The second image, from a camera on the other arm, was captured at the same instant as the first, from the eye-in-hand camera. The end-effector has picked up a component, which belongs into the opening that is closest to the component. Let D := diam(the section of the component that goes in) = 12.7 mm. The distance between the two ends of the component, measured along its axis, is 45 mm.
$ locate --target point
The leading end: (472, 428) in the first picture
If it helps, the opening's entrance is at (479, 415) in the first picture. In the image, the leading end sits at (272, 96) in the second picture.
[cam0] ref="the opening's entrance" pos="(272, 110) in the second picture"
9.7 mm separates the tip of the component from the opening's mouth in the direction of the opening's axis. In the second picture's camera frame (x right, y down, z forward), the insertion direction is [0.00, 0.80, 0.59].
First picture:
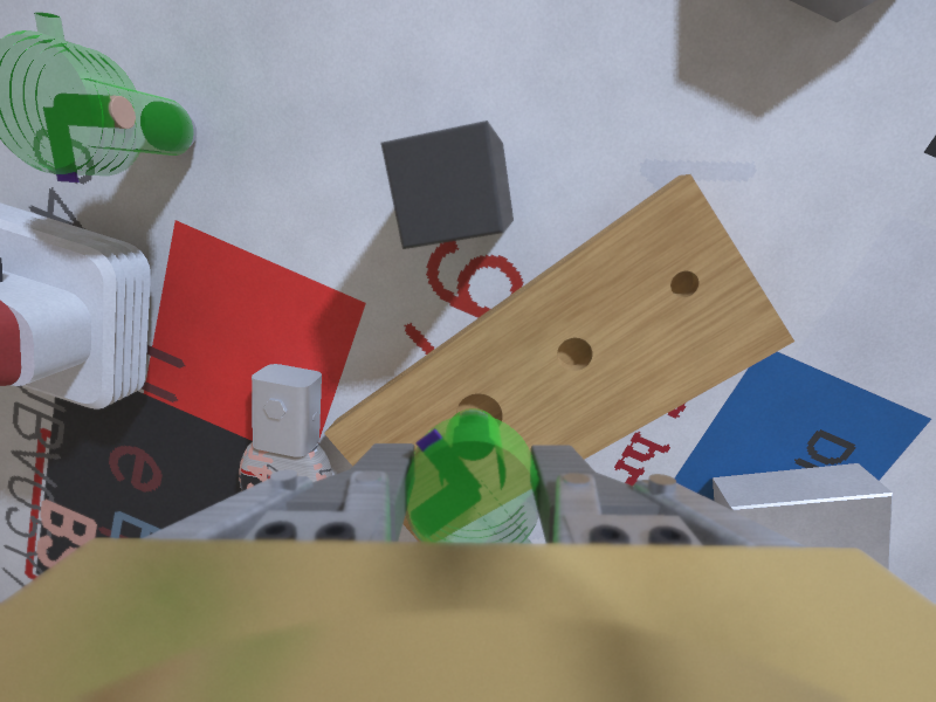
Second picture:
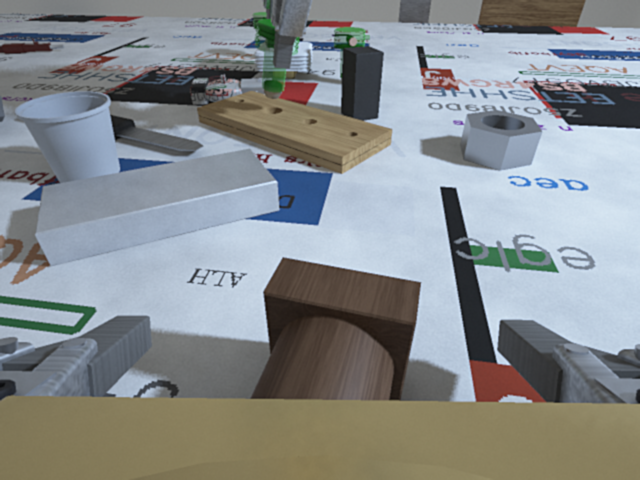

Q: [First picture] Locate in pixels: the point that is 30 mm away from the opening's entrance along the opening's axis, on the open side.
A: (465, 468)

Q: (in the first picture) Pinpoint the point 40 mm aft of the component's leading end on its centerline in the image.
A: (472, 492)

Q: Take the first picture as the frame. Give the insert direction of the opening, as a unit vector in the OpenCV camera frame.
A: [0.13, -0.31, 0.94]

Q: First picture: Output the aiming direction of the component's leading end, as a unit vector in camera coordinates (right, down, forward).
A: [0.01, -0.17, 0.99]

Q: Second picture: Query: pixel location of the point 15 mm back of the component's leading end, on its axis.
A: (274, 74)

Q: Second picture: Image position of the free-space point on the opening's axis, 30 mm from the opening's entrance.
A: (269, 64)

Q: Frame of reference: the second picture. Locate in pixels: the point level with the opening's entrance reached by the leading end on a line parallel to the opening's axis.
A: (273, 110)

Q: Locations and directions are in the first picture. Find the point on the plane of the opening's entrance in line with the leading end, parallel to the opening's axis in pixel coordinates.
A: (476, 413)

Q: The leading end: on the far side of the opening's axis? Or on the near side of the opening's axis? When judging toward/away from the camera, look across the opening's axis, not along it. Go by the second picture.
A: far side

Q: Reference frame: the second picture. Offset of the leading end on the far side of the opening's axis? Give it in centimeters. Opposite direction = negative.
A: 0.08

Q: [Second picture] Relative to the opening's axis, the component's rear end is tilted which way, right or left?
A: right

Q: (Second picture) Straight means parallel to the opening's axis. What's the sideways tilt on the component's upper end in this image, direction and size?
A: Right, 9°

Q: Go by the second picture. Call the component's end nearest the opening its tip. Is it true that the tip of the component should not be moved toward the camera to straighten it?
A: No

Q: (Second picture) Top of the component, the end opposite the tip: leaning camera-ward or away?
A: Camera-ward
